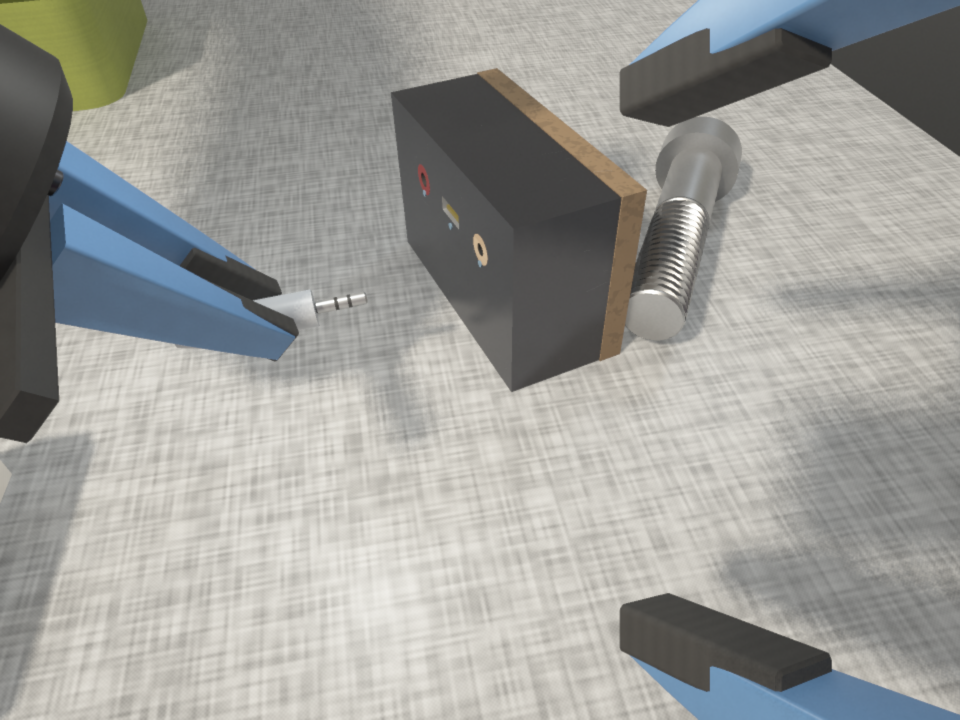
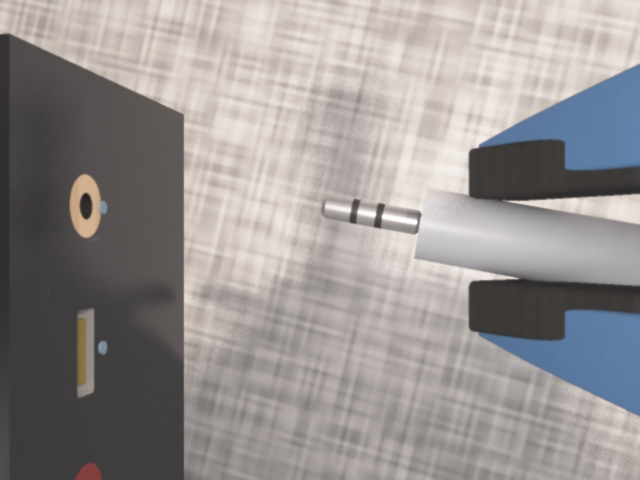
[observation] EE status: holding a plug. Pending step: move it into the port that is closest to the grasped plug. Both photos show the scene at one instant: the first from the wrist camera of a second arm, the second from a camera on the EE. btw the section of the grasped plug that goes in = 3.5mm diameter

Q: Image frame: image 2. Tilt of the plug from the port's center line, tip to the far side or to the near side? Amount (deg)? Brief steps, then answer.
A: If it were straight, the plug would be seen about 80° from end-on
It's seen about 81° from end-on
Its tail end leans 81 - 80 = 1° to the far side, so its tip points to the near side
So: 1 degree to the near side

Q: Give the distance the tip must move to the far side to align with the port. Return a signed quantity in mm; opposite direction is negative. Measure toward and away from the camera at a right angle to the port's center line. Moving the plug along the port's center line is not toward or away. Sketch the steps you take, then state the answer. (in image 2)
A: Image 2: tip at (323, 205), port at (86, 206)
Image 1: tip at (366, 297), port at (480, 249)
Let g be the gap along the axis, d the offset away from image 2's camera, and s the offset downward in image 2
s ≈ 0.2 mm
In image 2 it looks 32.3 mm out along the axis: 0.89 g + 0.46 d = 32.3
In image 1 it looks 3.6 mm across the axis (down is positive): 0.81 d - 0.58 s = 3.6
Solving: g = 33.9 mm, d = 4.6 mm
So: -4.6

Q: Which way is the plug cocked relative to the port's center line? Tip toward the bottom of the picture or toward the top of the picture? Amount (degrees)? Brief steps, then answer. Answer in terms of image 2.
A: Tip at (323, 205)
30 mm back along its center line: (537, 244)
If it were straight, that would be at (541, 203)
The difference has a component of 40.4 px toward the bottom of the picture
At about 7.35 px/mm, that's 40.4 / 7.35 = 5.5 mm
Its tail end leans asin(5.5 / 30) = 11° that way, so its tip points toward the top of the picture
So: 11 degrees up

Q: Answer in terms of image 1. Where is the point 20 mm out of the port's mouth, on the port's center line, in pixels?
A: (413, 269)

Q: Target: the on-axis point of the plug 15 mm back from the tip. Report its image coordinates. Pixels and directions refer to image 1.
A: (311, 308)

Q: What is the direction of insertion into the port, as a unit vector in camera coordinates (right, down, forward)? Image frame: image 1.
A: [0.90, -0.31, 0.29]

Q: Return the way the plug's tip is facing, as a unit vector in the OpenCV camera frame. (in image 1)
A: [0.97, -0.21, 0.15]

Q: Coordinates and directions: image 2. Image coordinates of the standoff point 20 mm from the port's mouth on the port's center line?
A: (218, 205)

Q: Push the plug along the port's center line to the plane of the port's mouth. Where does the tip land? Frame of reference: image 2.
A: (101, 207)

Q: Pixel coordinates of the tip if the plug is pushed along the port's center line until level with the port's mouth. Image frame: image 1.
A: (480, 263)

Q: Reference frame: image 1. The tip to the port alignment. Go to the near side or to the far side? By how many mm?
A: 2.9 mm to the near side

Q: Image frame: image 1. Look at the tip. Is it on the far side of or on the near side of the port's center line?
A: Far side
